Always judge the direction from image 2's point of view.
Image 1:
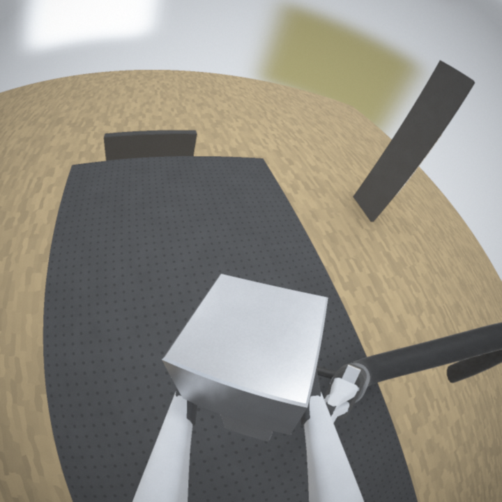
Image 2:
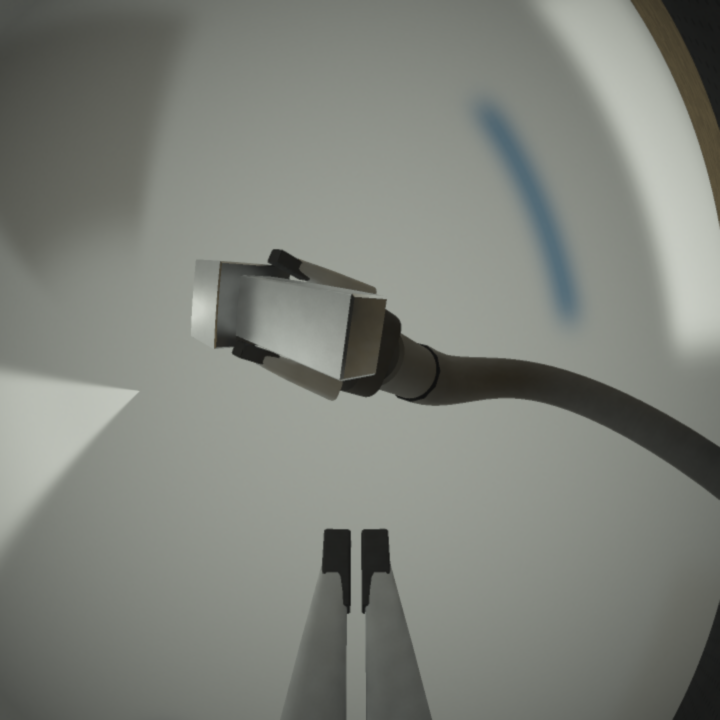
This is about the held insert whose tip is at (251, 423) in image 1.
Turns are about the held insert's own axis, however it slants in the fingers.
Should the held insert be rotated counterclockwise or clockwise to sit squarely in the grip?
Clockwise
